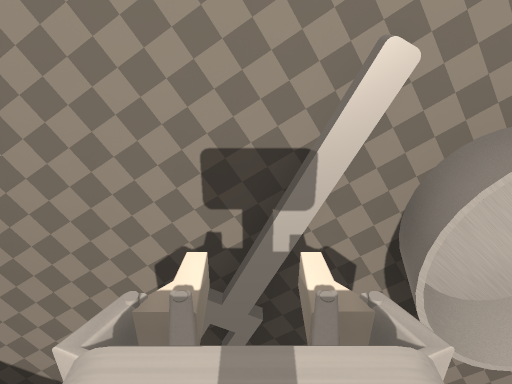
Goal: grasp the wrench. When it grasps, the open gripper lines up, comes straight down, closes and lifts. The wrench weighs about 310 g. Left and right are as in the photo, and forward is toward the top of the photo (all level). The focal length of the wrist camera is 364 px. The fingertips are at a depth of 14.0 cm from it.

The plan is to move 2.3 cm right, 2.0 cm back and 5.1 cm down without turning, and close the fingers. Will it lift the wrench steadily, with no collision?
No

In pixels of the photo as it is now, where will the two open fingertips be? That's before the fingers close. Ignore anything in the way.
(263, 237) and (328, 237)

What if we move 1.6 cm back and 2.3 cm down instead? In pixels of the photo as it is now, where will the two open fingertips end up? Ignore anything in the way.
(216, 265) and (291, 265)

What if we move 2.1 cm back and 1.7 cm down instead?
(215, 282) and (292, 282)

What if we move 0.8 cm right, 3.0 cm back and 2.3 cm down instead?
(234, 288) and (306, 287)

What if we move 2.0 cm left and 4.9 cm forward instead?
(136, 148) and (244, 148)

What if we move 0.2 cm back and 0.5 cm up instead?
(207, 282) and (300, 282)

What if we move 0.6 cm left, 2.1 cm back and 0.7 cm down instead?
(198, 297) and (279, 297)

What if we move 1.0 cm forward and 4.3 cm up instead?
(188, 343) and (318, 343)

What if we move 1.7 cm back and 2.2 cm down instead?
(216, 268) and (292, 268)
